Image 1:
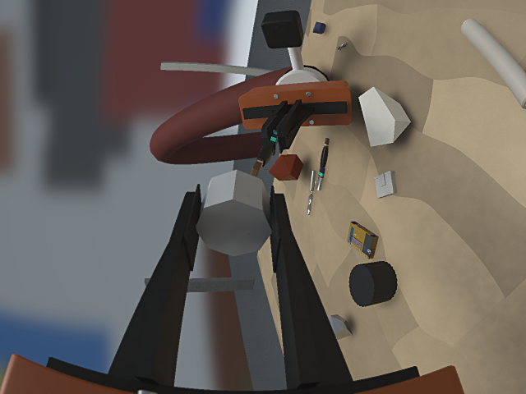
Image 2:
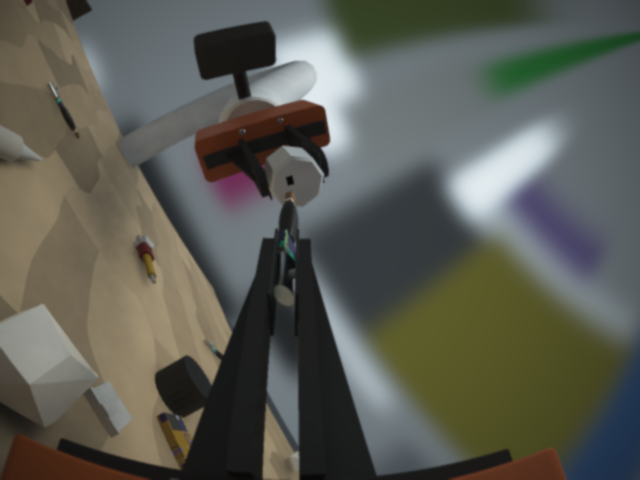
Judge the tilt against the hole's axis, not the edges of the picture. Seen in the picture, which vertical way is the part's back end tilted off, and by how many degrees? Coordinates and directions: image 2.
Down, 3°
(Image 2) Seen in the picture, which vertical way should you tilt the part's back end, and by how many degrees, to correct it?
Up, 3°
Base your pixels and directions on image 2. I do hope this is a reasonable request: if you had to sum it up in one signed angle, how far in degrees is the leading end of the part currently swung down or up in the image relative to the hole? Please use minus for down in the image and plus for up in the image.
+3°
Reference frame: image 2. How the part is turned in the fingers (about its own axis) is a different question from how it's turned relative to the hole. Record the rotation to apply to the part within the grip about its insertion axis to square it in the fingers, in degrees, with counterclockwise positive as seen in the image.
-23°
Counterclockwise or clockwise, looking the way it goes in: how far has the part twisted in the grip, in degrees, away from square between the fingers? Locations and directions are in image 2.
counterclockwise, 23 degrees
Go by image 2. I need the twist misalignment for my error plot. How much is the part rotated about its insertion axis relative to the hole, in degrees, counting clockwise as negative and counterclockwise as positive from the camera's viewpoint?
10°
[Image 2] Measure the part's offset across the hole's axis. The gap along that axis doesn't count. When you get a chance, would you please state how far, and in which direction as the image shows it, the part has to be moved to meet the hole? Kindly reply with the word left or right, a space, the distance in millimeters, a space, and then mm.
right 4.4 mm
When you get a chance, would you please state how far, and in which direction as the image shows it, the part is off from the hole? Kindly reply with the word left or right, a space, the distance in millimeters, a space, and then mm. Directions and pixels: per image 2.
left 4.4 mm
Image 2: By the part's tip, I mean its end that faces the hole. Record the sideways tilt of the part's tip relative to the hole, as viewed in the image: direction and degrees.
Right, 16°
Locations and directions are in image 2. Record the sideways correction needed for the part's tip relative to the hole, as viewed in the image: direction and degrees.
Left, 16°
